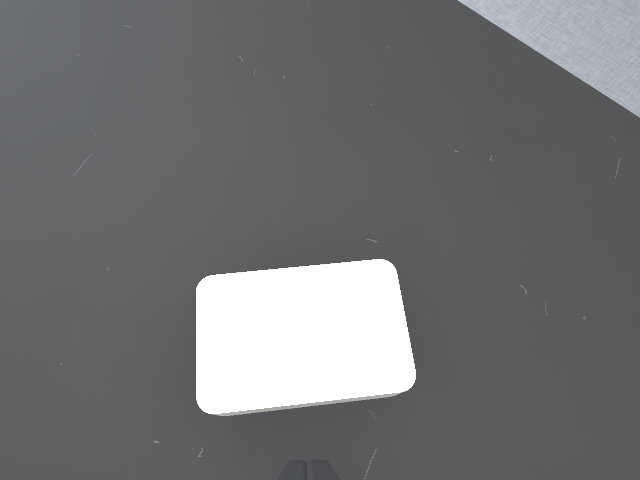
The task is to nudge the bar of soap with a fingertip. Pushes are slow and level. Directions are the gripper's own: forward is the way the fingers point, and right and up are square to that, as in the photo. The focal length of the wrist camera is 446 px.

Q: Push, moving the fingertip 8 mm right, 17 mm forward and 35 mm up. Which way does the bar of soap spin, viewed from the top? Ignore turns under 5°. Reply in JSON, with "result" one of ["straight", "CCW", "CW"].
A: {"result": "CCW"}
